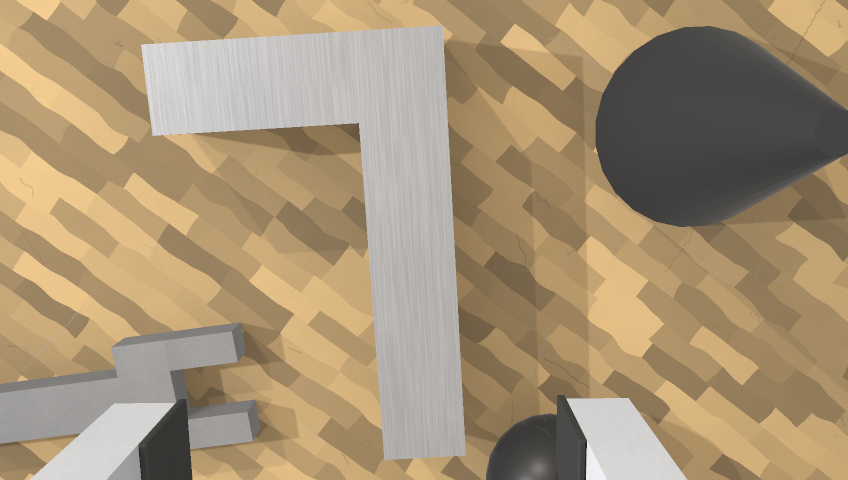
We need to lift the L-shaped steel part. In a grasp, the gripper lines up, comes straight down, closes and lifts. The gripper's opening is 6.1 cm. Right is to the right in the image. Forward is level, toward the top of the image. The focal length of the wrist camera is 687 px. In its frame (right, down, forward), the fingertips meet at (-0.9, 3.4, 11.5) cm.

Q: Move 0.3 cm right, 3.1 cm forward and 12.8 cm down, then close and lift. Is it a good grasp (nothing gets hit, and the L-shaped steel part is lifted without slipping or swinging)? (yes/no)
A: yes

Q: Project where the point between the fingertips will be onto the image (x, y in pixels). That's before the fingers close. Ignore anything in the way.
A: (409, 187)
